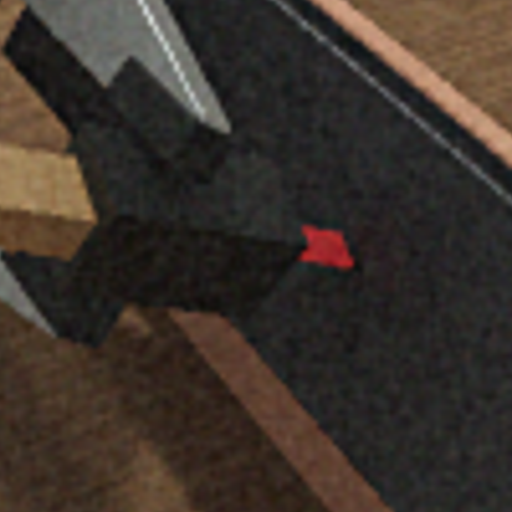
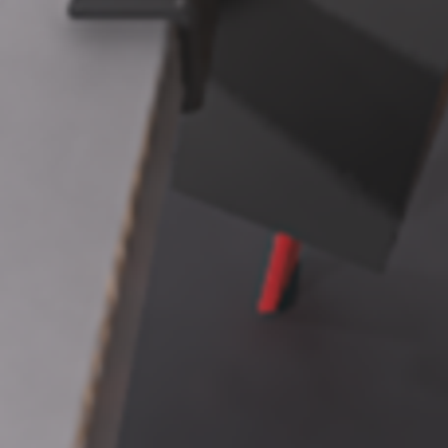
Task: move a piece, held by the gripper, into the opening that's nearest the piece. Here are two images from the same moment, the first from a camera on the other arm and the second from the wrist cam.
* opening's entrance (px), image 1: (349, 261)
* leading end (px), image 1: (345, 252)
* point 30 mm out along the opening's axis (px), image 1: (214, 220)
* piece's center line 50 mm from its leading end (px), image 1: (77, 209)
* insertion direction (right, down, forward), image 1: [0.72, 0.23, 0.65]
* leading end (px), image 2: (280, 281)
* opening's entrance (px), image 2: (289, 275)
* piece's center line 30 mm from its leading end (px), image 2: (343, 37)
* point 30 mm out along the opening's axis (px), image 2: (301, 10)
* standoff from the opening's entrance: 0.5 mm
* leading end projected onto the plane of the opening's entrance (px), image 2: (280, 285)
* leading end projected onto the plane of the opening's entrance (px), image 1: (347, 253)
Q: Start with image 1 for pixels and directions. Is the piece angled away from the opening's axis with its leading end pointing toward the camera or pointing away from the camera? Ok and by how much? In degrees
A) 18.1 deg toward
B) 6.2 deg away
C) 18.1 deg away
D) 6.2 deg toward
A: D
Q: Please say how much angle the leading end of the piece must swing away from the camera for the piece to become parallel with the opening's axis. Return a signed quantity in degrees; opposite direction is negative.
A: 6.2
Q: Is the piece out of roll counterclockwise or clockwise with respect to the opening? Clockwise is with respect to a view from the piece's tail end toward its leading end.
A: clockwise
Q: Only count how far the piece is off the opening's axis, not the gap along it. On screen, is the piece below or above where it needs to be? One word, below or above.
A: above
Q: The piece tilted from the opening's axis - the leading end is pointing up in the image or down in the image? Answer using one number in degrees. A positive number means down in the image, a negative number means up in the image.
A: -6.1
